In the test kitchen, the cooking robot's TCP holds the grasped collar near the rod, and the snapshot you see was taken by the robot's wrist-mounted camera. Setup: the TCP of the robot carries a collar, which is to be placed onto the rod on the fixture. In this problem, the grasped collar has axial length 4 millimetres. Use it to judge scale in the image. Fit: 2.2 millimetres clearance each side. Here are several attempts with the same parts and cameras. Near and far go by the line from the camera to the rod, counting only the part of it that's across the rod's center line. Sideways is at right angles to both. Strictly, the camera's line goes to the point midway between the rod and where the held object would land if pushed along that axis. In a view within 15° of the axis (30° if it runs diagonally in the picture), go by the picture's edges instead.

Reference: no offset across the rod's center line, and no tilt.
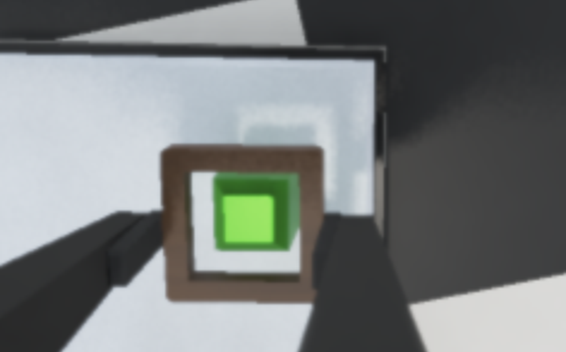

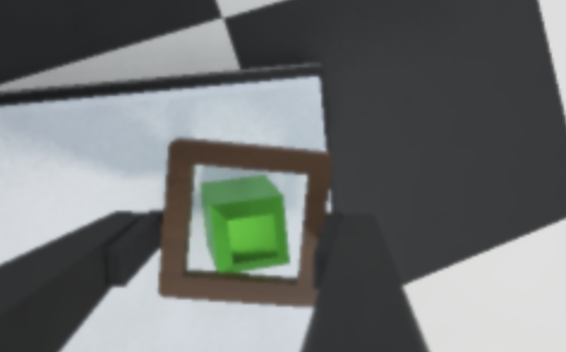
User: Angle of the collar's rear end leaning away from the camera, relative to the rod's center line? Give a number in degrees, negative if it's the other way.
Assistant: -9.1

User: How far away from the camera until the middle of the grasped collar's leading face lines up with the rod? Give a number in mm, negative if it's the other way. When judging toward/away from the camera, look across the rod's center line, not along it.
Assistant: 3.7

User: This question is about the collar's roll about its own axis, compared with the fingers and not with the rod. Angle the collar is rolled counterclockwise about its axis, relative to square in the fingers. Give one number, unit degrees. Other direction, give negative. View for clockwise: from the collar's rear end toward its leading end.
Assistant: -5.2

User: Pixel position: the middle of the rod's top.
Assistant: (253, 239)

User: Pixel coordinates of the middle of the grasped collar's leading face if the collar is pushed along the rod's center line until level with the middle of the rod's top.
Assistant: (244, 214)
